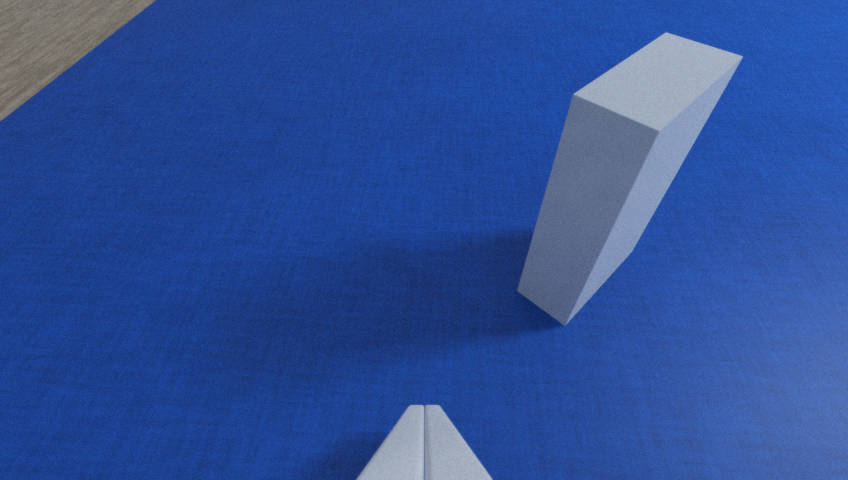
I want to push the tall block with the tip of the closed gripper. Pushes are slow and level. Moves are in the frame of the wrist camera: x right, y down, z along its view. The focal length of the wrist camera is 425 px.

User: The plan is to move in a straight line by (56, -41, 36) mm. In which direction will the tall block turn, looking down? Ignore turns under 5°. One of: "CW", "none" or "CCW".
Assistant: none
